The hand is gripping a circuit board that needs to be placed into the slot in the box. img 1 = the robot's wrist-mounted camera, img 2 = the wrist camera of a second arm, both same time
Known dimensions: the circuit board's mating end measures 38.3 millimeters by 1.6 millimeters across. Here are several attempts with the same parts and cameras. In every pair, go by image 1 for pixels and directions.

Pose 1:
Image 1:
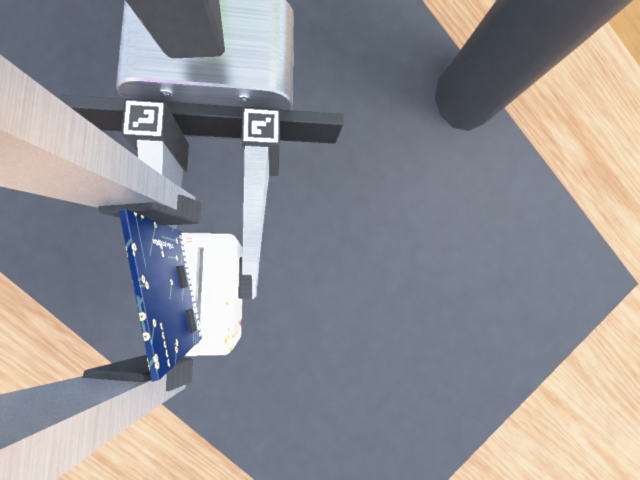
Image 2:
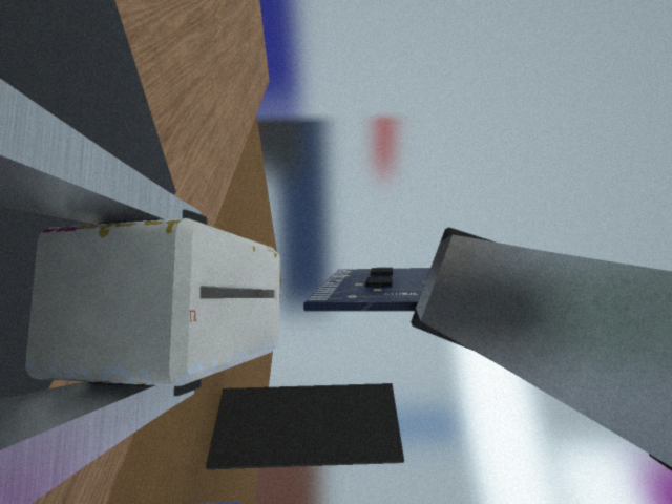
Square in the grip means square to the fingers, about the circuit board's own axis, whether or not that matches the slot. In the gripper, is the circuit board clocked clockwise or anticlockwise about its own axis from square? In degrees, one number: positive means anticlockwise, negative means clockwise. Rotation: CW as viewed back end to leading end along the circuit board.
+13
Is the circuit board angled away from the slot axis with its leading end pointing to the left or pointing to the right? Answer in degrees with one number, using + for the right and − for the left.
0
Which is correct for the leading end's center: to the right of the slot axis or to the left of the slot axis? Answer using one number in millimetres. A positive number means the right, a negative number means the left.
+1.4
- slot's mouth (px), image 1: [198, 294]
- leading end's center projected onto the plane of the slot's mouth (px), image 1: [202, 285]

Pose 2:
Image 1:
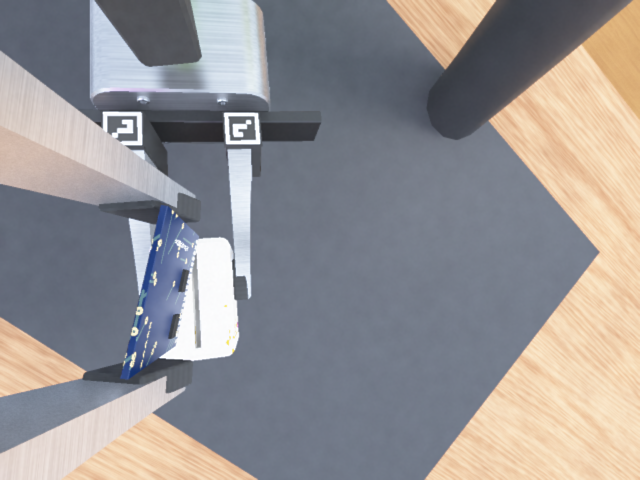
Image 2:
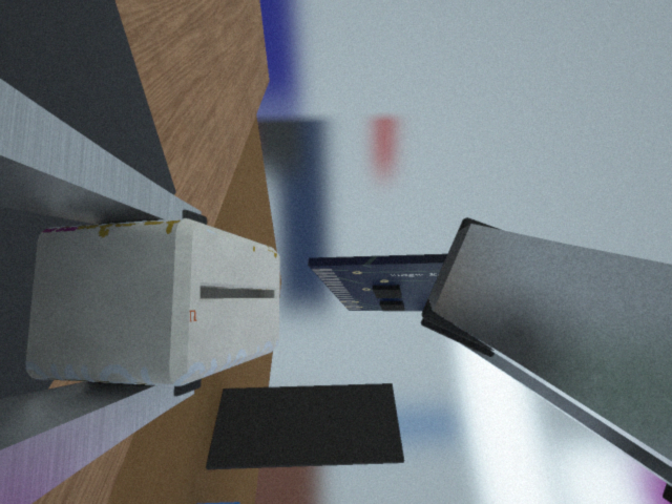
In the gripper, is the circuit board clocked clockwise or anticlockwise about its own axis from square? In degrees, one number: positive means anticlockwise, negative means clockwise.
-8
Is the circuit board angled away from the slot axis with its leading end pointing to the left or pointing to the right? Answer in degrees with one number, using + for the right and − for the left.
0
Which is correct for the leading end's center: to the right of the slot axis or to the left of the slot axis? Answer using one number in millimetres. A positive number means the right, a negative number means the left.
0.0
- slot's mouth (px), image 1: [195, 299]
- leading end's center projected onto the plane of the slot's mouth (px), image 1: [196, 289]

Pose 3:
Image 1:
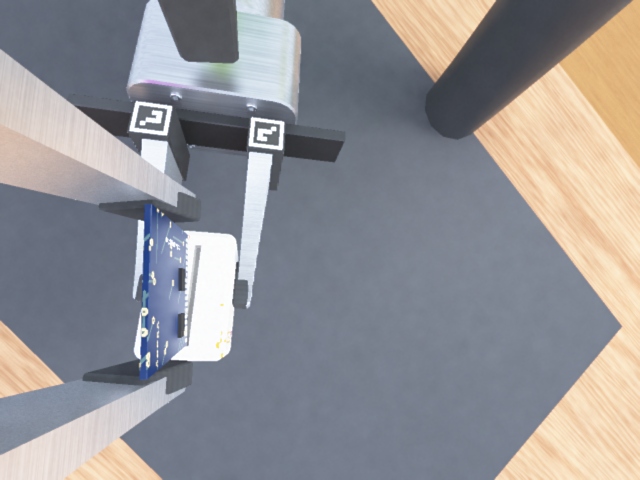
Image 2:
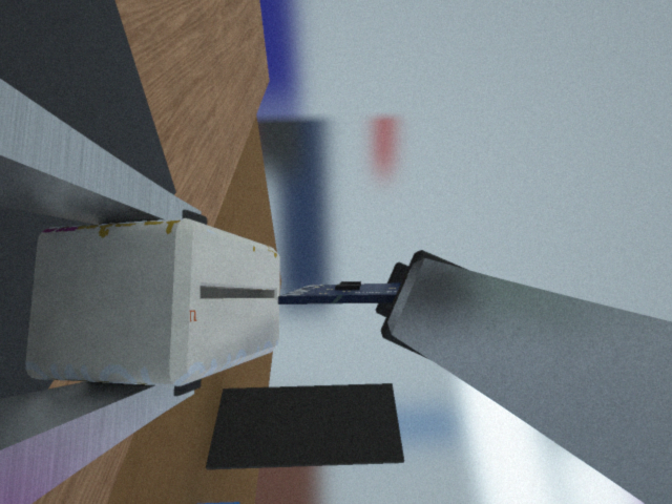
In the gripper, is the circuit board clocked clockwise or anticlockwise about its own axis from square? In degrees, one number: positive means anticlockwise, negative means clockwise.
+2
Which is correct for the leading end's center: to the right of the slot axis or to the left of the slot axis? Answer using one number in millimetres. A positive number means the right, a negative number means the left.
0.0
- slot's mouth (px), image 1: [191, 293]
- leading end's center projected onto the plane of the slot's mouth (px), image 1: [191, 293]

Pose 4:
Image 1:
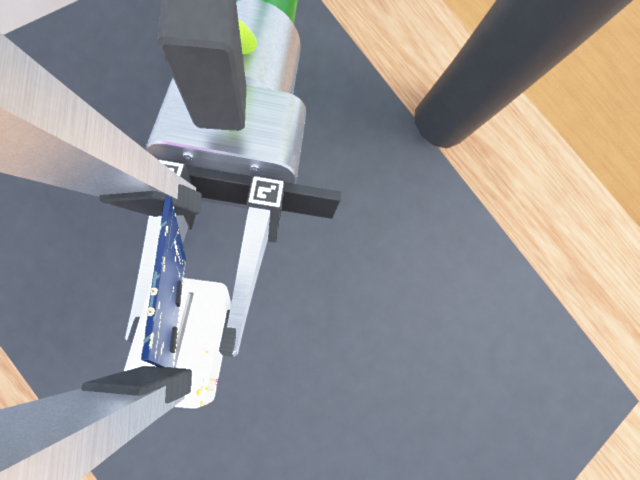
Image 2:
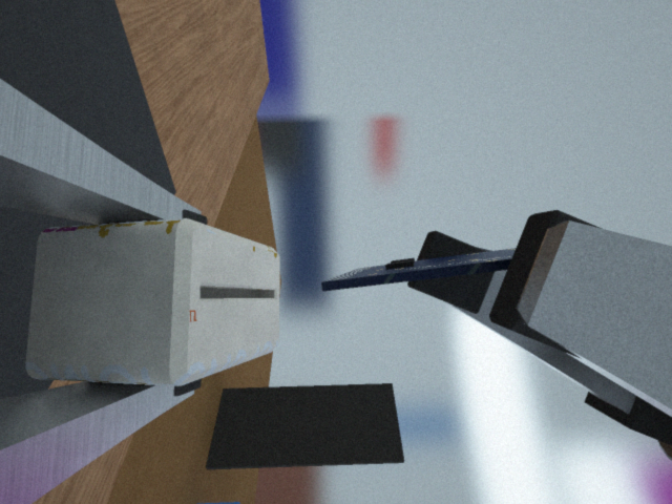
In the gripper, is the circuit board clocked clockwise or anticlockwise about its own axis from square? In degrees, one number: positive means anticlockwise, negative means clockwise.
-1
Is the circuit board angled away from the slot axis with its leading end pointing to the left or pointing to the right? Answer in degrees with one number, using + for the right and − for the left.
-6
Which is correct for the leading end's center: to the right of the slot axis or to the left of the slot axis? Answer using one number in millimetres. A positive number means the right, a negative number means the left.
+3.7
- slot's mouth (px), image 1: [179, 338]
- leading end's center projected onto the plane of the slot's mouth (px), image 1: [190, 323]

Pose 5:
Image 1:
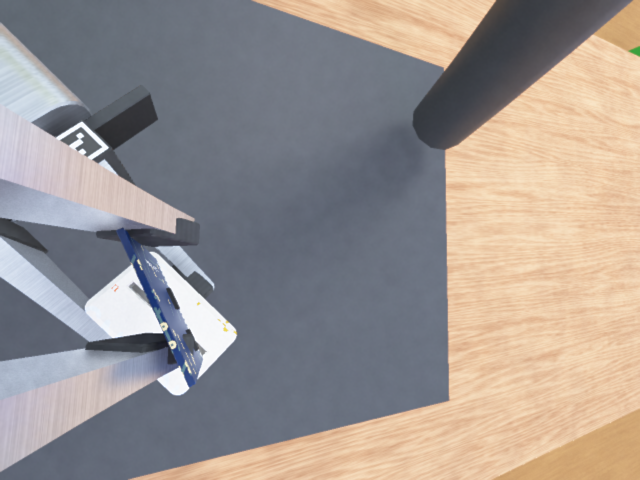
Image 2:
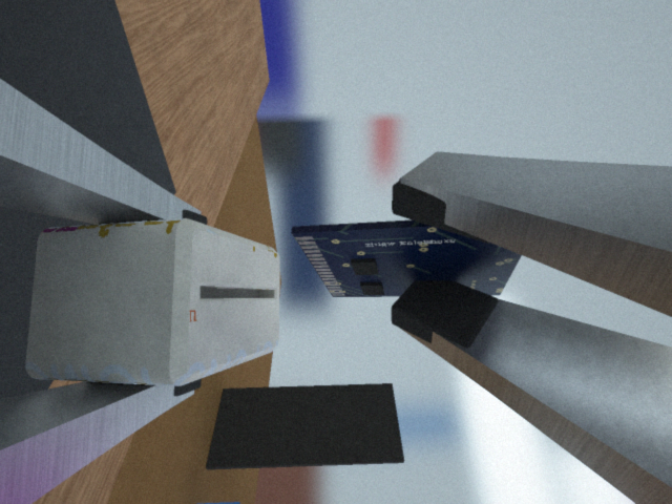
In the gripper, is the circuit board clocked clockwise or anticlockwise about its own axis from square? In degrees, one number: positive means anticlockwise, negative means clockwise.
+27
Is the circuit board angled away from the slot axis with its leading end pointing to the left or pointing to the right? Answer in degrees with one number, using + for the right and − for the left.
0
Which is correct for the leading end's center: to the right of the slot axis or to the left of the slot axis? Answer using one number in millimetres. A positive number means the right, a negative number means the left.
+5.0
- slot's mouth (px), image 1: [167, 319]
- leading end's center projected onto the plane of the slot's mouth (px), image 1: [182, 310]

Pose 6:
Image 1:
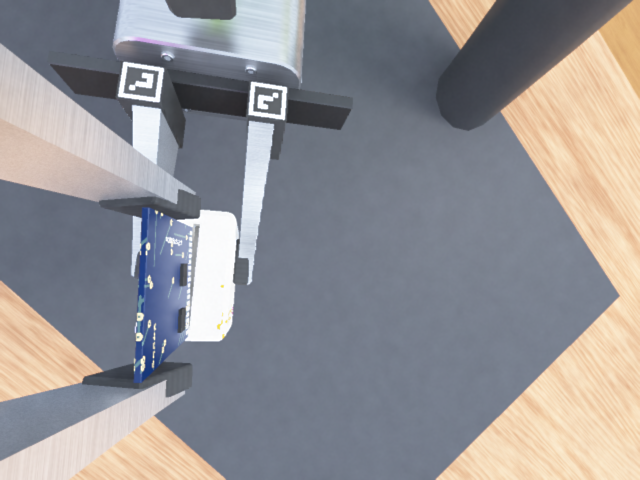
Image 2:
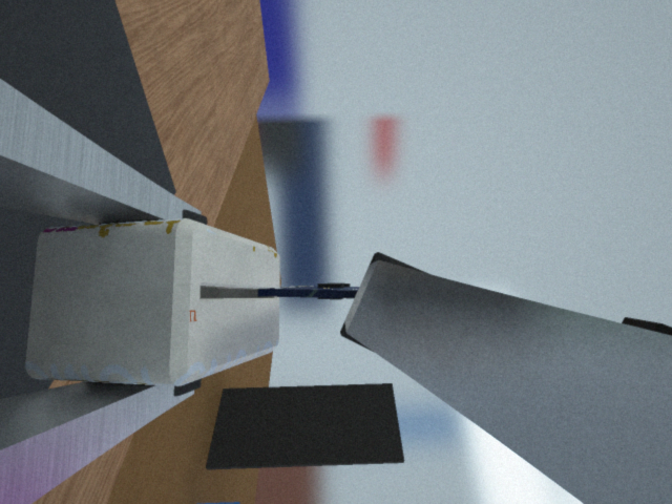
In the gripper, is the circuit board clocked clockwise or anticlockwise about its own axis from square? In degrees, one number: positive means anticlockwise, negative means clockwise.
0
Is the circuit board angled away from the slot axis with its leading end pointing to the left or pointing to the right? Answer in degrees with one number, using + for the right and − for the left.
+2
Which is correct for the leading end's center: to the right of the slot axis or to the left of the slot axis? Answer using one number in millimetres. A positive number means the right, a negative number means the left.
+0.6
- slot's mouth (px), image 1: [191, 274]
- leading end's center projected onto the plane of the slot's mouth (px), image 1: [192, 282]
